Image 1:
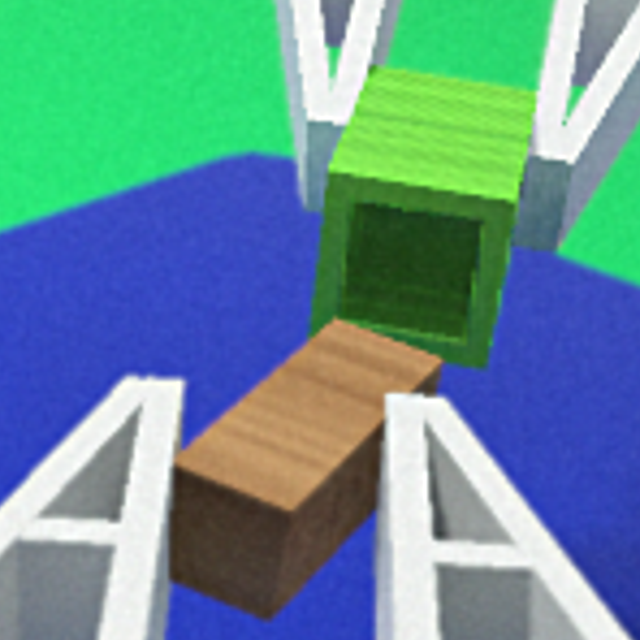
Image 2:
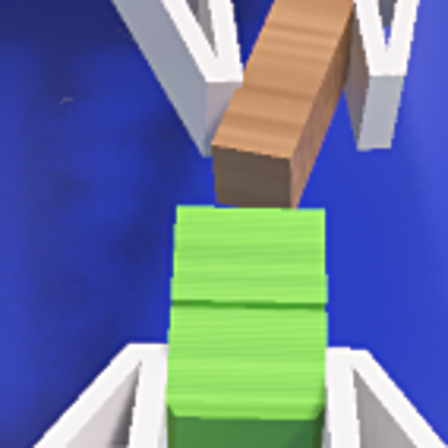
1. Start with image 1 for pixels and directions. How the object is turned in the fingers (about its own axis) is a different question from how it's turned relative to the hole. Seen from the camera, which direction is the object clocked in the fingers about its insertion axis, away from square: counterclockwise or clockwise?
clockwise
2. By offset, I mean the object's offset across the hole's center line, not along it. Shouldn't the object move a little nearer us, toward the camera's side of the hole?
Yes
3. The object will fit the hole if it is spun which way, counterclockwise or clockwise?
counterclockwise
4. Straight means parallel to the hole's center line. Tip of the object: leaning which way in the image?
Right
